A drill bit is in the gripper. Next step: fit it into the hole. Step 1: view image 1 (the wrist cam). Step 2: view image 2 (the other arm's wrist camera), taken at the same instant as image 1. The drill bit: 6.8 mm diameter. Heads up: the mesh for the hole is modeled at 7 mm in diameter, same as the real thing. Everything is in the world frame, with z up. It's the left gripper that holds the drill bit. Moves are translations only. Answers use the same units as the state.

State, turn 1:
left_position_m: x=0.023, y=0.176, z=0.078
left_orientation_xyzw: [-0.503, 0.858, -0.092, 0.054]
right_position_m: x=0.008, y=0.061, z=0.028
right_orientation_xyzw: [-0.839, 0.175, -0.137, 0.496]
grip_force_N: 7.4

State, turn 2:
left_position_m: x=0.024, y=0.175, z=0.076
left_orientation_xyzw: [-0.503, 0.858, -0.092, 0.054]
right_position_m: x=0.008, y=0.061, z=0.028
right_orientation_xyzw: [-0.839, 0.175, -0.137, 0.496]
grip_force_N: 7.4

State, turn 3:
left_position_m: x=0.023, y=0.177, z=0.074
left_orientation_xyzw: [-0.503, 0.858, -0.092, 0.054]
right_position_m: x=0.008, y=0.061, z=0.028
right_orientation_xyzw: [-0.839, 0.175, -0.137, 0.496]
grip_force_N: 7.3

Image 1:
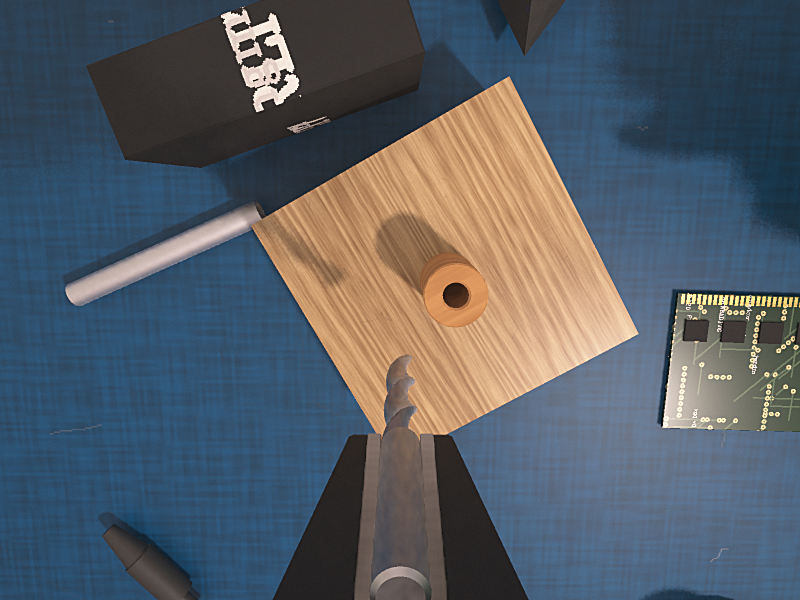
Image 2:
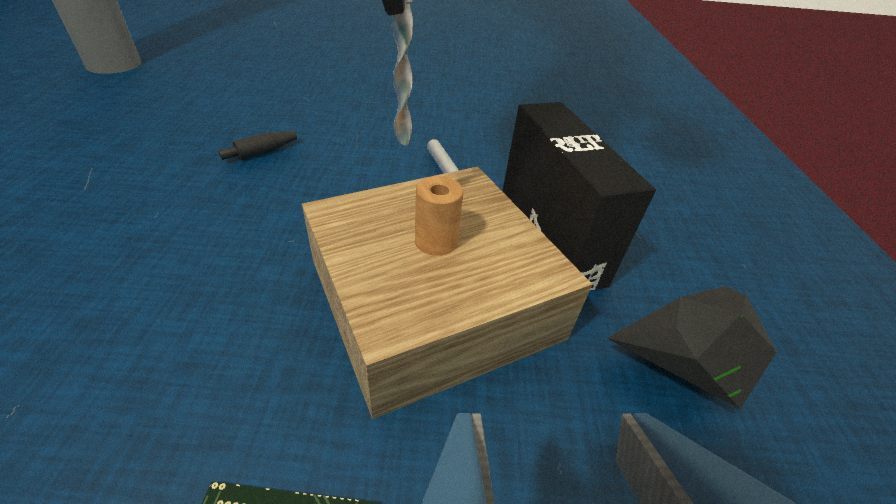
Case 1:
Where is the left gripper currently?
x=0.023, y=0.177, z=0.074
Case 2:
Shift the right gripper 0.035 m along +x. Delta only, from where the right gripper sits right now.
x=0.035, y=0.000, z=0.000
